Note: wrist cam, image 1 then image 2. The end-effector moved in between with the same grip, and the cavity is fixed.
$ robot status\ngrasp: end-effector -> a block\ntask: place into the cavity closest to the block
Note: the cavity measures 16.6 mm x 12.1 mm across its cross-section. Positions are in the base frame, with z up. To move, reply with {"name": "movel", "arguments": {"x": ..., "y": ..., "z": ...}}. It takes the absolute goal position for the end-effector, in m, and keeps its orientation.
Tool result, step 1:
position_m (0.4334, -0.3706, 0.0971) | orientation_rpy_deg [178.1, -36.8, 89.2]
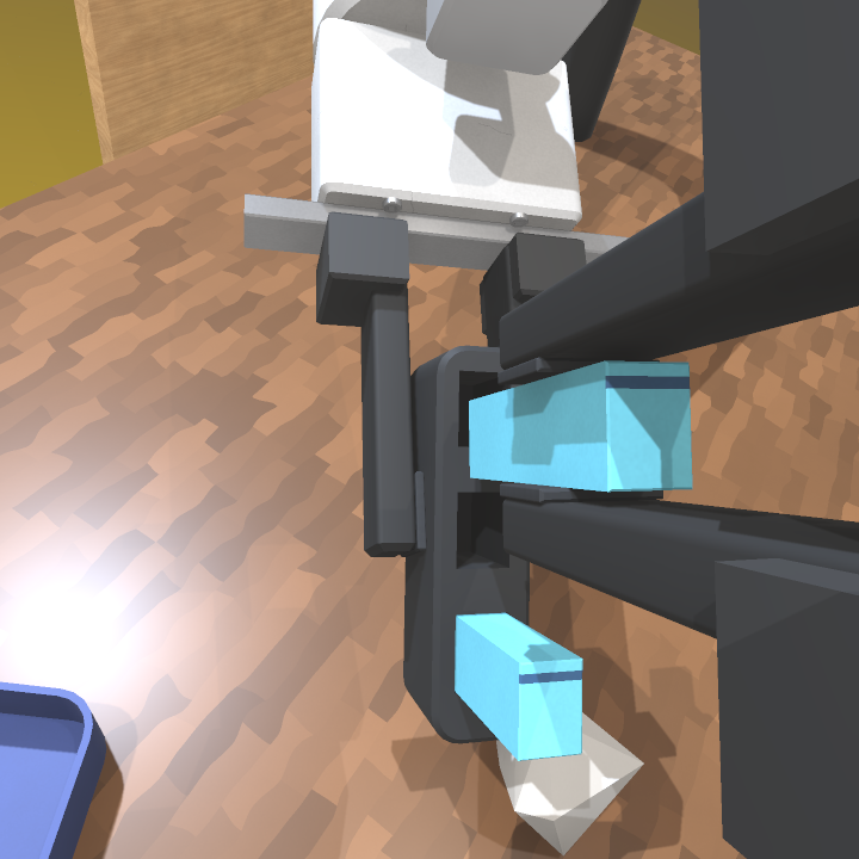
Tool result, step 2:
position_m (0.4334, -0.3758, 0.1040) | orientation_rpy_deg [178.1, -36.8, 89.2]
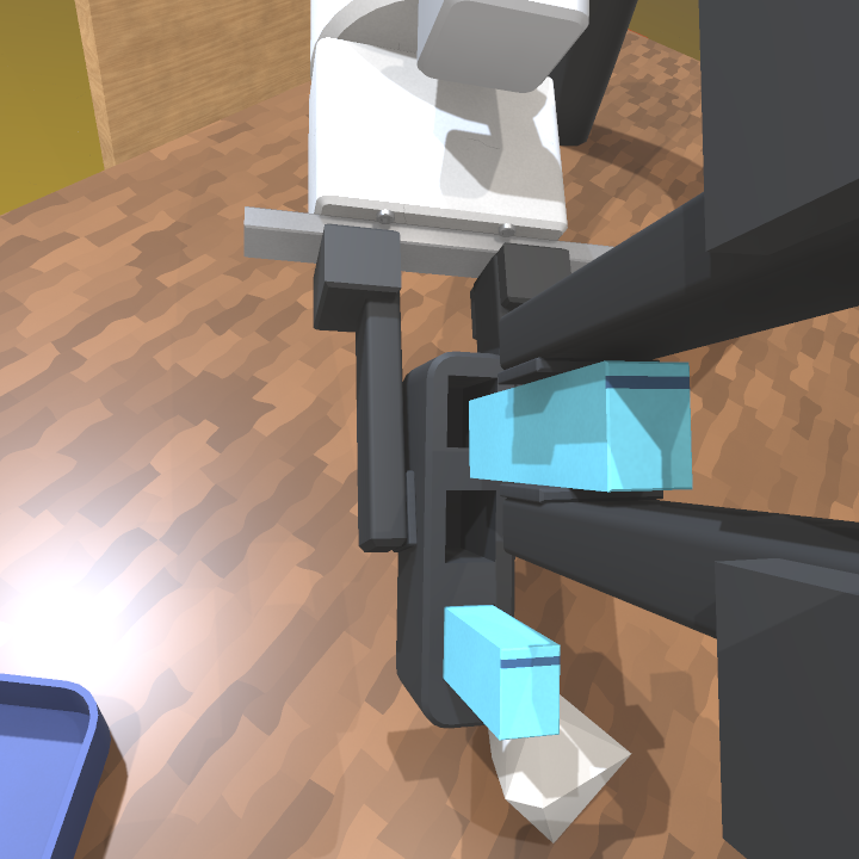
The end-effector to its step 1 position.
{"name": "movel", "arguments": {"x": 0.4334, "y": -0.3706, "z": 0.0971}}
